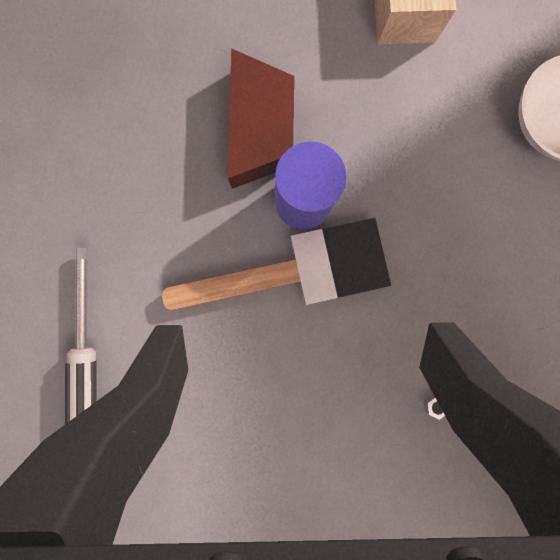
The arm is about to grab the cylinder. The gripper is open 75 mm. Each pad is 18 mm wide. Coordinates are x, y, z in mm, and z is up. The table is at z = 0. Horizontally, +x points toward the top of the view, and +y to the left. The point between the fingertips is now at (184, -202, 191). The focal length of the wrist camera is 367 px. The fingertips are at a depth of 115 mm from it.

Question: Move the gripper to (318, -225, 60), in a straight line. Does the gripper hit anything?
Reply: No

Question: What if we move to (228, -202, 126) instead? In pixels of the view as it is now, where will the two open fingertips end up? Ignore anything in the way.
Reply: (218, 240) and (368, 239)

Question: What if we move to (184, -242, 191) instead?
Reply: (313, 348) and (548, 346)

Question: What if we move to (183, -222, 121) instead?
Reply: (259, 331) and (407, 329)

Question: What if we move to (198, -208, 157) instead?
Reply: (220, 302) and (403, 300)

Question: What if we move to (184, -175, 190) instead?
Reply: (100, 348) and (338, 346)

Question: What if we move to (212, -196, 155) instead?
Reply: (194, 268) and (374, 267)

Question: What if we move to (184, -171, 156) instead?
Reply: (129, 337) and (313, 335)

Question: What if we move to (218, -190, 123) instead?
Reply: (196, 261) and (344, 260)
